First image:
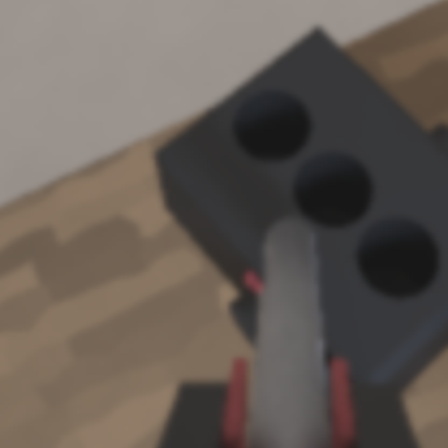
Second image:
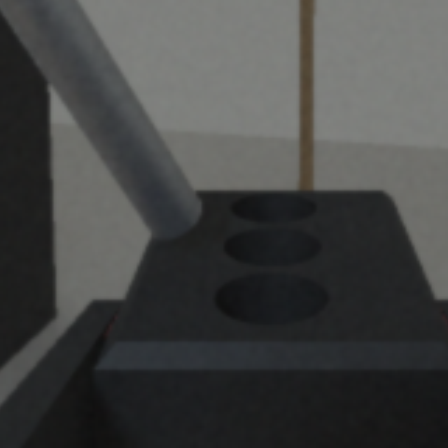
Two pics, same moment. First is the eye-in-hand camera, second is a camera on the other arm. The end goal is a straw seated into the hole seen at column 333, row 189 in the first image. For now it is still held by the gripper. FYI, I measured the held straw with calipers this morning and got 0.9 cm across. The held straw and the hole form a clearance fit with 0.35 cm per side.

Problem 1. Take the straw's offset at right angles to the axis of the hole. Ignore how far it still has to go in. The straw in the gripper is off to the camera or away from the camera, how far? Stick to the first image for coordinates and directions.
To the camera, 13.7 mm.

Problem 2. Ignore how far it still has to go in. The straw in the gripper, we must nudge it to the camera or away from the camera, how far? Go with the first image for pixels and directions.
Away from the camera, 13.7 mm.

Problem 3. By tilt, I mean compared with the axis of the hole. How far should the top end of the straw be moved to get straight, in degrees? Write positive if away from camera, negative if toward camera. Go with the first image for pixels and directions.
+33°

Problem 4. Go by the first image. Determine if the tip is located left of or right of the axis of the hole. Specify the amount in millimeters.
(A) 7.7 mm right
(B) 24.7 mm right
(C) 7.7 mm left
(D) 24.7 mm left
C

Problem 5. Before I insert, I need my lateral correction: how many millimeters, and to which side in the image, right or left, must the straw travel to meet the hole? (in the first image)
7.7 mm, right

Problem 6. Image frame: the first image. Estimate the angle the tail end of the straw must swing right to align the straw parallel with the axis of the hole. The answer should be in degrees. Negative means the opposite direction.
-2
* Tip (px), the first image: (290, 242)
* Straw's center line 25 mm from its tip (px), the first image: (290, 276)
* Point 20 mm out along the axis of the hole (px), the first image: (337, 147)
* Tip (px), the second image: (176, 216)
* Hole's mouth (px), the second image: (272, 245)
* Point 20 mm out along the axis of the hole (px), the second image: (272, 126)
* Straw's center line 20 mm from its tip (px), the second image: (116, 124)
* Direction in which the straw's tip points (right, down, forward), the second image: [0.37, 0.79, 0.50]
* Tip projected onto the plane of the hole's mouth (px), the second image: (176, 256)
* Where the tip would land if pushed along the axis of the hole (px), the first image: (290, 253)

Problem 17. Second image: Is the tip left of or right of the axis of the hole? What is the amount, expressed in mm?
15.4 mm left

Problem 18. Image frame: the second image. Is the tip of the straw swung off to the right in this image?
Yes.
